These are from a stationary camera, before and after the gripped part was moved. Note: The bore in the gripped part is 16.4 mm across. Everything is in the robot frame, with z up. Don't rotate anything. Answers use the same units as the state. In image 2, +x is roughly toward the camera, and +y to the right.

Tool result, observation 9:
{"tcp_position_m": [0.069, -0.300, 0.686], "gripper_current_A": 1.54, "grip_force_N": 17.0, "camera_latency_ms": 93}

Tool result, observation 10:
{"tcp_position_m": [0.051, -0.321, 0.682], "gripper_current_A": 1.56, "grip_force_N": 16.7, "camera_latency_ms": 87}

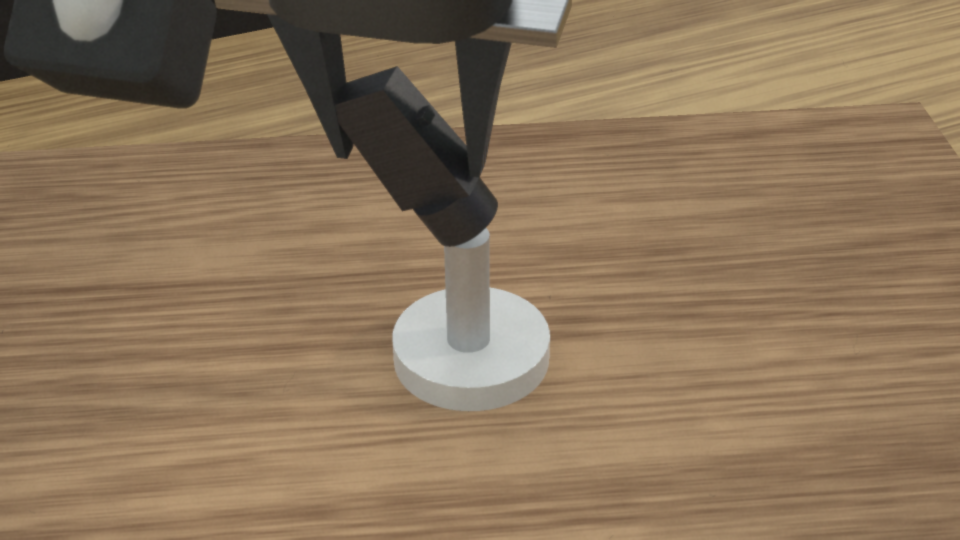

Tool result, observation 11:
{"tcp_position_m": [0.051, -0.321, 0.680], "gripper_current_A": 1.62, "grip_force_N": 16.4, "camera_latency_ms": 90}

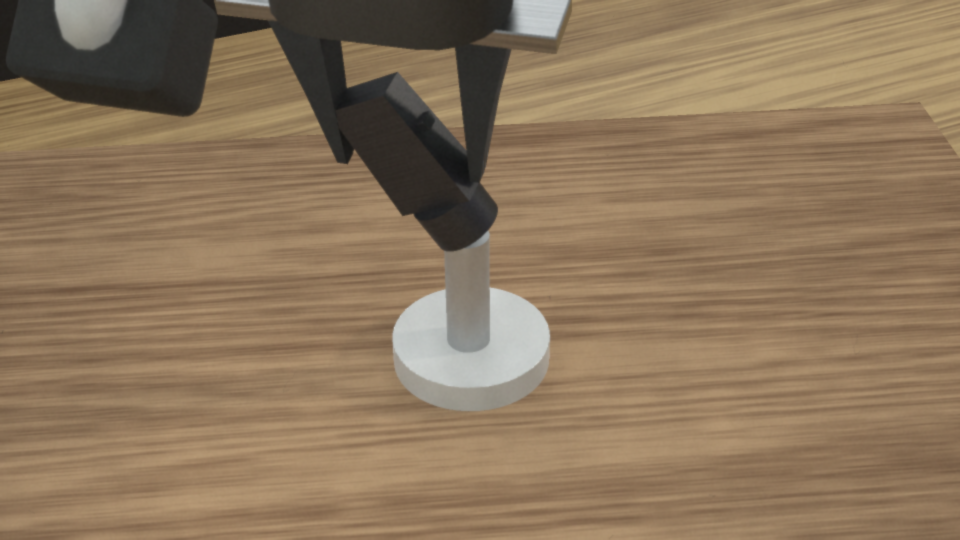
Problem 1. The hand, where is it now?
[0.051, -0.321, 0.680]

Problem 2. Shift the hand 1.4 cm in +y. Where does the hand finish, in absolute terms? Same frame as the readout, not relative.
[0.051, -0.307, 0.680]

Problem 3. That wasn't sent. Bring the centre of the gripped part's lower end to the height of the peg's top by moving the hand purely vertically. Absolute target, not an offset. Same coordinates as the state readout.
[0.051, -0.321, 0.673]
